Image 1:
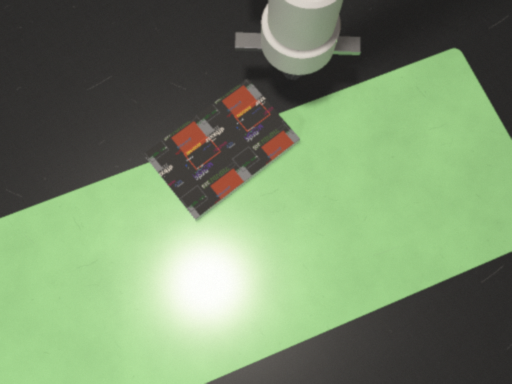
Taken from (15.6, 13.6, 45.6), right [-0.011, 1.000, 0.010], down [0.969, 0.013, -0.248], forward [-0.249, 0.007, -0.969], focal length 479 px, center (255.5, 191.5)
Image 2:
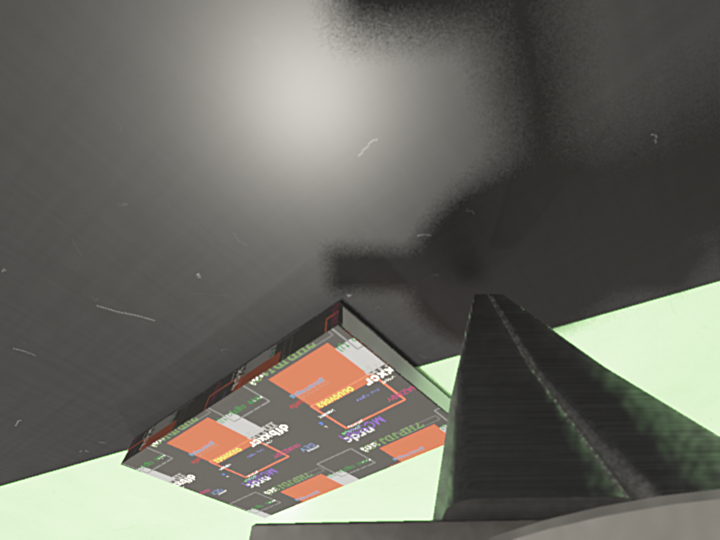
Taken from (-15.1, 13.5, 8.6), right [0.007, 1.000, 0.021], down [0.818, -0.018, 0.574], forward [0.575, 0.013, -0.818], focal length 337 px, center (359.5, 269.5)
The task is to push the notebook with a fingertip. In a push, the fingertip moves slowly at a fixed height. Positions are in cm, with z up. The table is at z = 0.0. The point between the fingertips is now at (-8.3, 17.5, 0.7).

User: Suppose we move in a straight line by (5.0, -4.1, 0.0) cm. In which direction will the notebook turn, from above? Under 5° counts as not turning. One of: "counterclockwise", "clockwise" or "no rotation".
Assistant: no rotation
